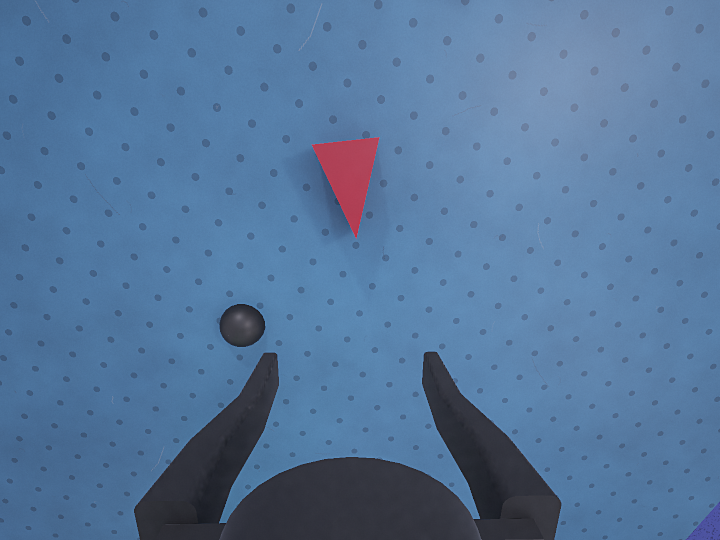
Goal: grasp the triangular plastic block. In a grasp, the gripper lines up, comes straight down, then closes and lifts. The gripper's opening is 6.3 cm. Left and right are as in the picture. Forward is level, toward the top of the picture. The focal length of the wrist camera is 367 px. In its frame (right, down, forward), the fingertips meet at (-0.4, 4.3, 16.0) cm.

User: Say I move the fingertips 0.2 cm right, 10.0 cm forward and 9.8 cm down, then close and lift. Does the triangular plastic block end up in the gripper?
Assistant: Yes

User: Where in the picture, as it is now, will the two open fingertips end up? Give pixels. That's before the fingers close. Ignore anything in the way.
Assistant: (301, 138) and (403, 139)

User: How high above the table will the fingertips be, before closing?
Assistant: 0.6 cm

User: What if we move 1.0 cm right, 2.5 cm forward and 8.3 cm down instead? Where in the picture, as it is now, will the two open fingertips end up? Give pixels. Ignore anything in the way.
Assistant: (316, 263) and (415, 264)

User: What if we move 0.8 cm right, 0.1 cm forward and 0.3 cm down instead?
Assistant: (296, 365) and (438, 364)

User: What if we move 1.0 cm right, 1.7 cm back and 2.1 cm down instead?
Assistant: (307, 376) and (432, 375)

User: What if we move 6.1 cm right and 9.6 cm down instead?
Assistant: (393, 293) and (483, 293)
